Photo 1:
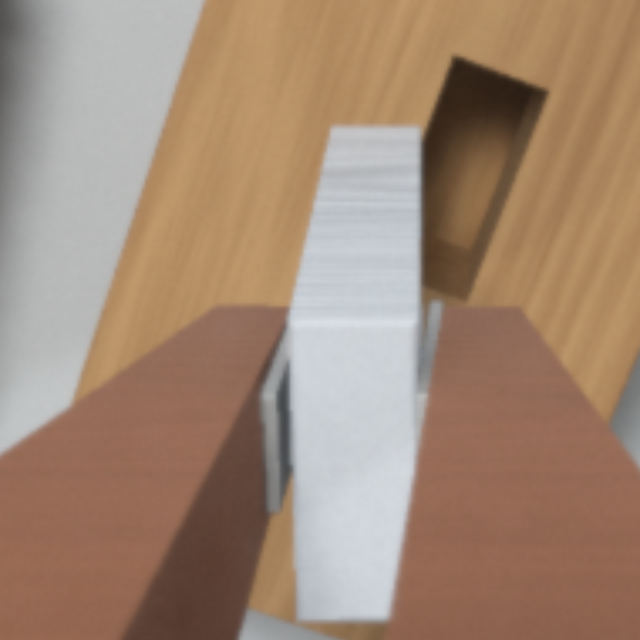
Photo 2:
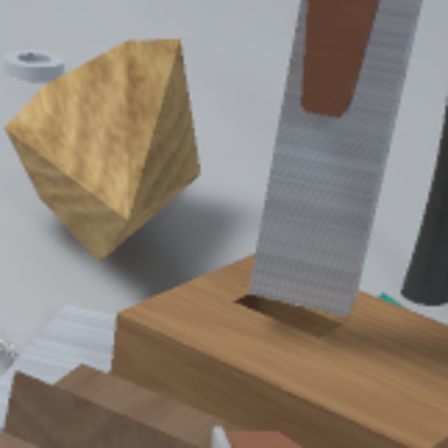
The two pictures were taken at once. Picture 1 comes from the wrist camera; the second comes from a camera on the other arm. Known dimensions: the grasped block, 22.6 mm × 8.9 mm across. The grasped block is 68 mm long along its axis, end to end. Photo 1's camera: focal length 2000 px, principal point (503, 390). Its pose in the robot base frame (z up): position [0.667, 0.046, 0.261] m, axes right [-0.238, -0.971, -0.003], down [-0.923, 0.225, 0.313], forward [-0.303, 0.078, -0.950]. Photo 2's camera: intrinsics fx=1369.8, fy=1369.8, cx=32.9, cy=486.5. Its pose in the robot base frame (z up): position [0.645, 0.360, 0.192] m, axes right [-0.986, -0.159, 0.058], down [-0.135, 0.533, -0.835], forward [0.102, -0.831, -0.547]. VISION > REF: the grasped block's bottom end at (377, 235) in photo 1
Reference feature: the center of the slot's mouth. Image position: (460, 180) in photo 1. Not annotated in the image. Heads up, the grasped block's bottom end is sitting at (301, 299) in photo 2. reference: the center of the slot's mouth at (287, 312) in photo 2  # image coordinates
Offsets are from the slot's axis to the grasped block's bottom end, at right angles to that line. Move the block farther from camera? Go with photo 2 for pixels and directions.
Yes
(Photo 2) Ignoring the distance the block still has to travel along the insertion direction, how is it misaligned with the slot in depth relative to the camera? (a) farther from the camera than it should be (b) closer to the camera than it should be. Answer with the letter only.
b
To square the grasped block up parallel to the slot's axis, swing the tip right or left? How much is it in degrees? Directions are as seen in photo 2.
Right, 1°
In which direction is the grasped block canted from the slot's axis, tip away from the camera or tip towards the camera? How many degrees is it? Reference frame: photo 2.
Towards, 2°
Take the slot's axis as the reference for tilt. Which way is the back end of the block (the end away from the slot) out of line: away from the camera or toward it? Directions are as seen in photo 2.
Away from the camera
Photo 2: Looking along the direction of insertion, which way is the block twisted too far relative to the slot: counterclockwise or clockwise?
counterclockwise
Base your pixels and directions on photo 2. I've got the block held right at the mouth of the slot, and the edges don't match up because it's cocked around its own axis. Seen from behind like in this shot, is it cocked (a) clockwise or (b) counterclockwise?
b
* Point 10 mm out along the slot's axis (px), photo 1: (458, 201)
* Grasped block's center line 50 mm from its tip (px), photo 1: (363, 393)
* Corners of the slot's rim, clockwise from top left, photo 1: (453, 54), (549, 90), (467, 302), (373, 268)
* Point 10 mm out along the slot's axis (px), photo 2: (294, 273)
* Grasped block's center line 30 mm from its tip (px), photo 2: (327, 170)
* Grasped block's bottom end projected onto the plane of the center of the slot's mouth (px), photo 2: (295, 330)
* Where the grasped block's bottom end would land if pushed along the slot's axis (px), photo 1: (382, 217)
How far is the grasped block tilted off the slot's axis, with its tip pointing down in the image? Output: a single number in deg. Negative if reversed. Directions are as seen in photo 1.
-1
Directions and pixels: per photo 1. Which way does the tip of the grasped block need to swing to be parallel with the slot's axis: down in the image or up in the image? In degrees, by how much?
Down, 1°
